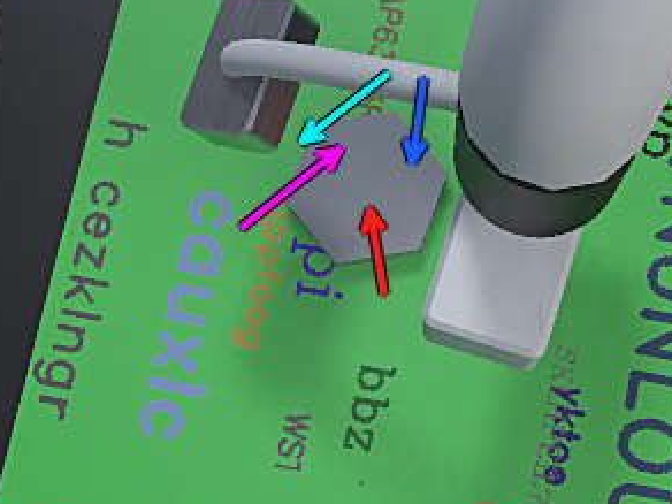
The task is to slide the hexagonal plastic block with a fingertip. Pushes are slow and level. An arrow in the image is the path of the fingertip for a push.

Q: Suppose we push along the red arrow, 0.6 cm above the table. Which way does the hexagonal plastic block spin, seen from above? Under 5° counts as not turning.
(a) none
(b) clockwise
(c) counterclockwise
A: a
